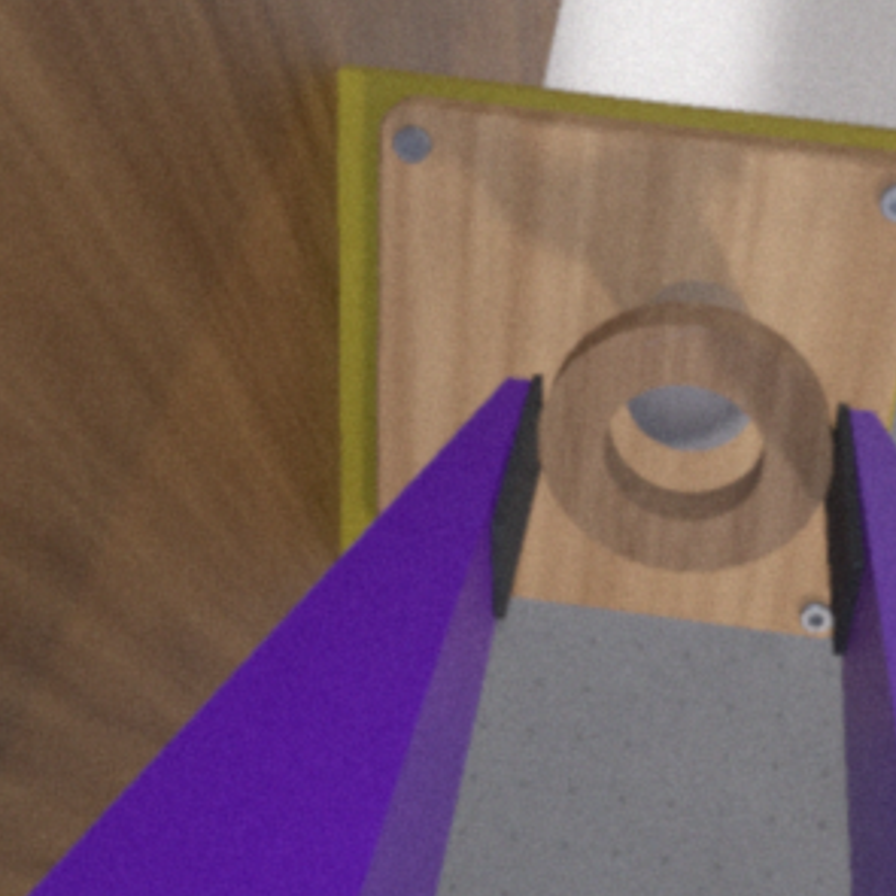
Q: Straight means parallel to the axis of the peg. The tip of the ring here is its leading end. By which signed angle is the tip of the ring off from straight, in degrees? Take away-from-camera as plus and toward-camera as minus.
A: -3°
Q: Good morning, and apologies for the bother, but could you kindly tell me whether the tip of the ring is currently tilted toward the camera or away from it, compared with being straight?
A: Toward
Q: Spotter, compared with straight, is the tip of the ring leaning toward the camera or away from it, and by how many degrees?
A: Toward the camera, 3°
